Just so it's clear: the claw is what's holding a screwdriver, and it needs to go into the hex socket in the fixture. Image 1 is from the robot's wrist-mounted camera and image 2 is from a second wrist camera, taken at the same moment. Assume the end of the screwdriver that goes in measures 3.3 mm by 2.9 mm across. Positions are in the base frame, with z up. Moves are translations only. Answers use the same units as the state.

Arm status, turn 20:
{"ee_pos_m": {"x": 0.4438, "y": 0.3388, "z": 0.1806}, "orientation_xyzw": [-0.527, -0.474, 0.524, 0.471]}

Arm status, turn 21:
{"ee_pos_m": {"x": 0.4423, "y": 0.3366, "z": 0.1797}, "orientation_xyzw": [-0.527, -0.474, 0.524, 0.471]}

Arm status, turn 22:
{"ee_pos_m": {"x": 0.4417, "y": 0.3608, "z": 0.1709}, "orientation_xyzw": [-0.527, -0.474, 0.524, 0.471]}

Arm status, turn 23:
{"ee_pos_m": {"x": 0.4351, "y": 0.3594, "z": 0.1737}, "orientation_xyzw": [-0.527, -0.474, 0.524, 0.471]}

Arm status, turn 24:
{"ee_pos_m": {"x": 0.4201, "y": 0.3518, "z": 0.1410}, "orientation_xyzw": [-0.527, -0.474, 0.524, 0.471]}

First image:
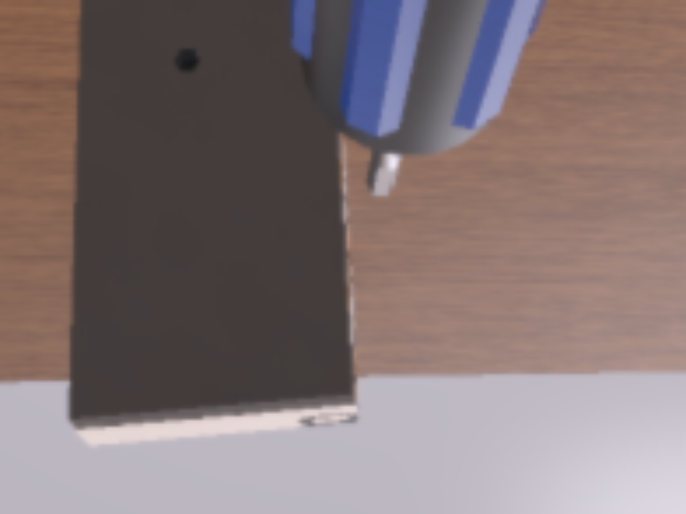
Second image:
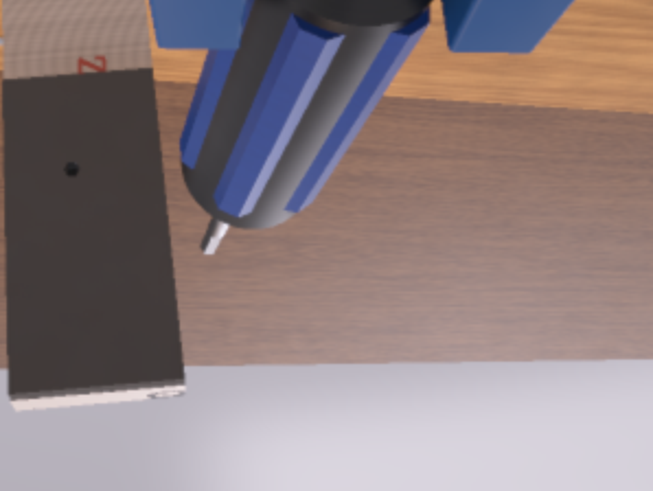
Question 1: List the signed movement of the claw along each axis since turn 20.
{"x": -0.0237, "y": 0.0130, "z": -0.0396}

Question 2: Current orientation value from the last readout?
[-0.527, -0.474, 0.524, 0.471]

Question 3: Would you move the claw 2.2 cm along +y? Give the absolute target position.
{"x": 0.4201, "y": 0.3738, "z": 0.1410}
